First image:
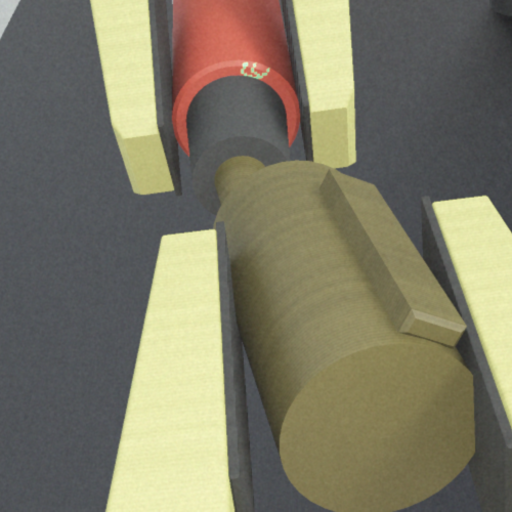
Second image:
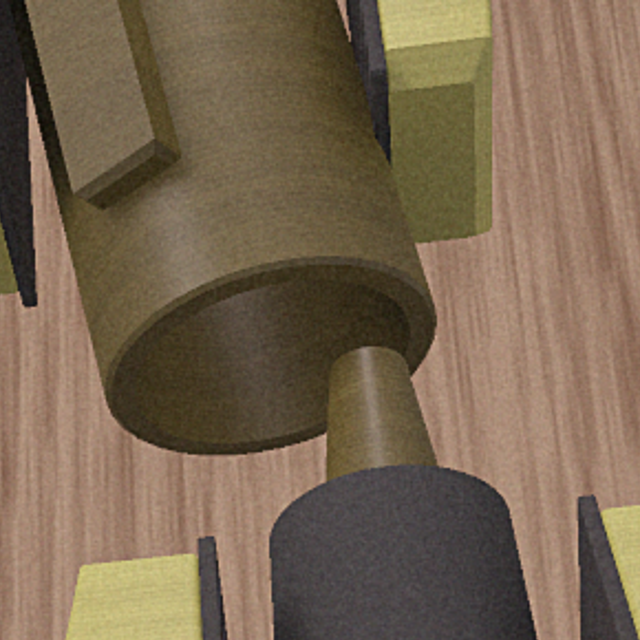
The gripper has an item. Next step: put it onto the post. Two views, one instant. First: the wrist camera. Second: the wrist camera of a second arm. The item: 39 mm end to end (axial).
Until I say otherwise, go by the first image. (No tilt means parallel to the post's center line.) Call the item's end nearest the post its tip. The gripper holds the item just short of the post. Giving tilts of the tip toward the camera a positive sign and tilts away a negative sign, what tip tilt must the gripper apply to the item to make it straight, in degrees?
+4.6°
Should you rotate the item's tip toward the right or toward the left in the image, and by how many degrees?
Toward the right, 8.1°
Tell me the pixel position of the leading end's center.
(290, 231)
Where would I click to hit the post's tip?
(246, 225)
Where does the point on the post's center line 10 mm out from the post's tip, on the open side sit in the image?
(250, 274)
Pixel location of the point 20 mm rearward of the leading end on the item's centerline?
(331, 321)
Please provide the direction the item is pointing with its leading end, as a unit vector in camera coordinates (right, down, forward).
[-0.14, -0.45, 0.88]
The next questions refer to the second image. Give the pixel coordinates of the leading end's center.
(272, 365)
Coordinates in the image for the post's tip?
(367, 370)
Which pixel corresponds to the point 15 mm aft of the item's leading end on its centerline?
(213, 153)
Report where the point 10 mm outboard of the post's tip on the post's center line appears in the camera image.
(349, 229)
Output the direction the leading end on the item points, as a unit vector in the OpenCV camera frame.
[0.21, 0.87, -0.44]
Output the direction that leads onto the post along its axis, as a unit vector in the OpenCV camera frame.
[0.06, 0.86, -0.51]
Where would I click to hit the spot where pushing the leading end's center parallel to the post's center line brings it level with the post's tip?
(275, 388)
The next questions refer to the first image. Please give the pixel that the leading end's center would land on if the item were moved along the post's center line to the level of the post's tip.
(289, 224)
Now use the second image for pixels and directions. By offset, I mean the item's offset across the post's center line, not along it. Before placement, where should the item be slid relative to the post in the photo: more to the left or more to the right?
It should be slid more to the right.
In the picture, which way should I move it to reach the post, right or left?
right
